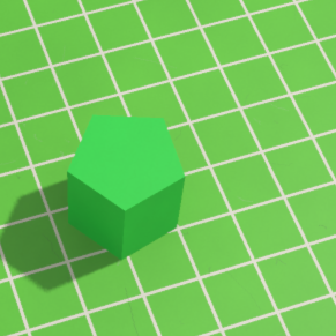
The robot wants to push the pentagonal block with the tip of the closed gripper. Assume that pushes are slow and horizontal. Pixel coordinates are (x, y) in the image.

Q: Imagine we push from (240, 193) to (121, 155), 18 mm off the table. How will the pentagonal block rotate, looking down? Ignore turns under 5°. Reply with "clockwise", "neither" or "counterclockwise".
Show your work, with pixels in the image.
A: In the image, it goes mostly left.
The center of mass is at (124, 185). Projected to the push's height, it's at (125, 181).
The push's line passes above the center of mass.
Pushing left, above the center of mass, turns it counterclockwise.
Answer: counterclockwise
